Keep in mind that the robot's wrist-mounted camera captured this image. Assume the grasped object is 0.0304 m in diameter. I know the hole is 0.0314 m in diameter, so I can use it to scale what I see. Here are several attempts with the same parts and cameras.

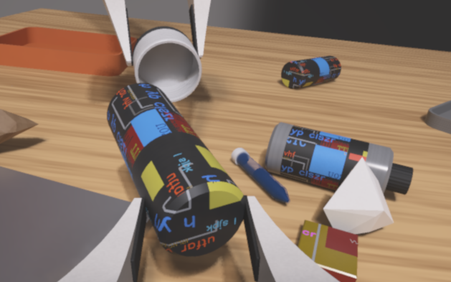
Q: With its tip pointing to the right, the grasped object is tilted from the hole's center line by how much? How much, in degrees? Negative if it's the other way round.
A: -11
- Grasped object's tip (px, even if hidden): (138, 111)

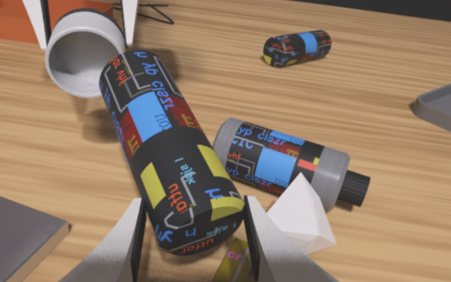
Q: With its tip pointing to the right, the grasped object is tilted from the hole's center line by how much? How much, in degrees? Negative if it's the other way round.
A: -16
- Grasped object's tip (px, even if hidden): (132, 76)

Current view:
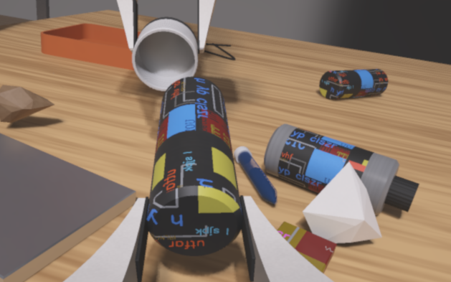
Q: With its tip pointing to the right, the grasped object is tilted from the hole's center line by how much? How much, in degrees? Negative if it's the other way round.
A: -1
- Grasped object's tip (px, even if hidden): (193, 103)

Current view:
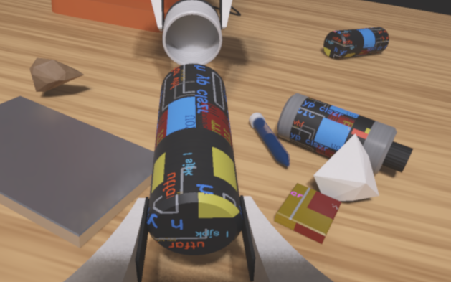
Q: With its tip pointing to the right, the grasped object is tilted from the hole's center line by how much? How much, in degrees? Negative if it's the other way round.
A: 0
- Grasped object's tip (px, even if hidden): (193, 90)
